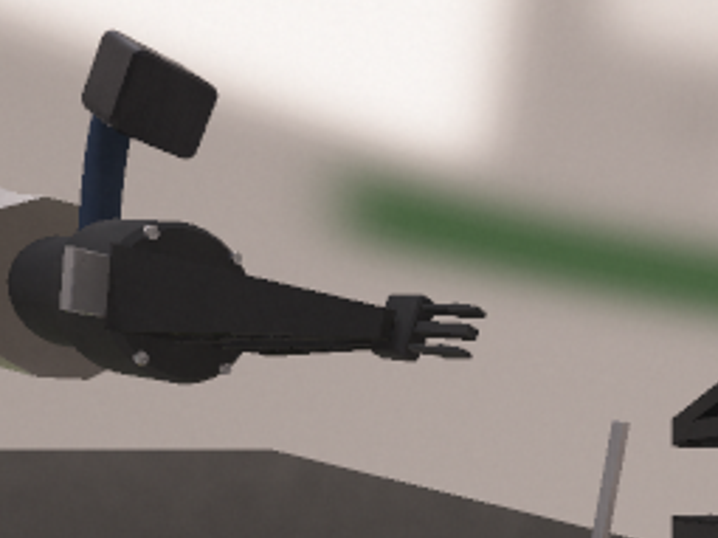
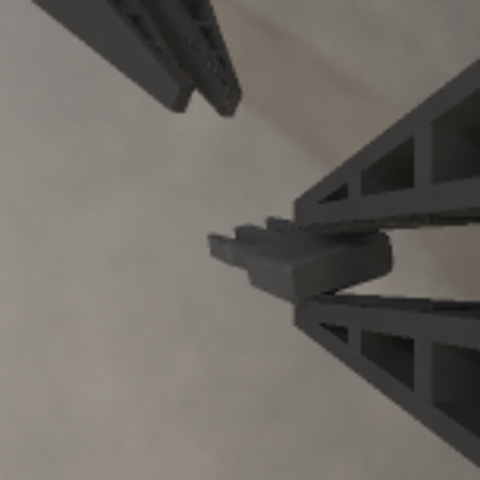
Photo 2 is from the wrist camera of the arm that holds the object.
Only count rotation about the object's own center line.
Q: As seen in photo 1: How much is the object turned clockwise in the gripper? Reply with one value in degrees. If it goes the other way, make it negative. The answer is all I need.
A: 16
